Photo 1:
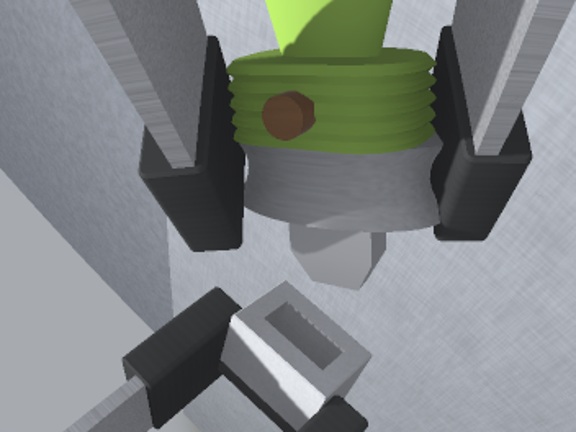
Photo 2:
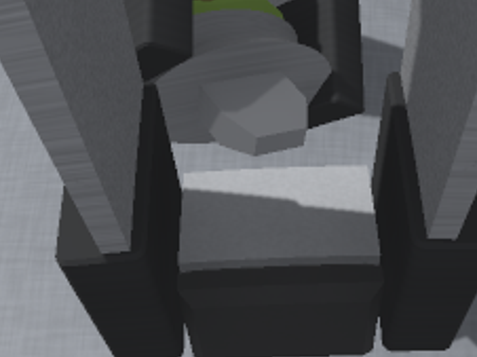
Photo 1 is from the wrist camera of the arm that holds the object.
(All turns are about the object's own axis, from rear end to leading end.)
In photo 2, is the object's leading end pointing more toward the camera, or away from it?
toward
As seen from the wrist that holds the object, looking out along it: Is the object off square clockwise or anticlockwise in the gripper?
clockwise
